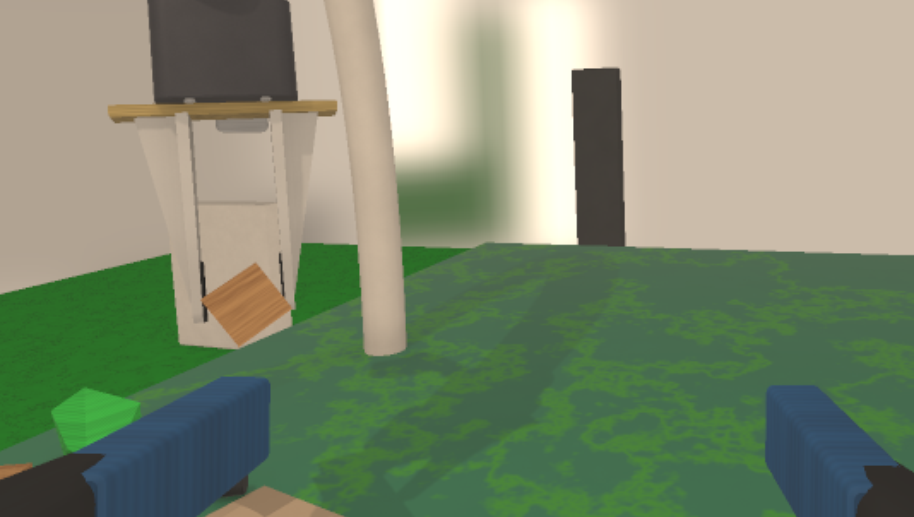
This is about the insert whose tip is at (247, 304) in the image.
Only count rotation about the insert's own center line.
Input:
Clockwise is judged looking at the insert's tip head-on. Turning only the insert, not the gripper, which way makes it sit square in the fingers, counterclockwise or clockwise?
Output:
Clockwise
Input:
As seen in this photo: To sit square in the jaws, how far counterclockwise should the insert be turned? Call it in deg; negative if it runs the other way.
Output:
-31
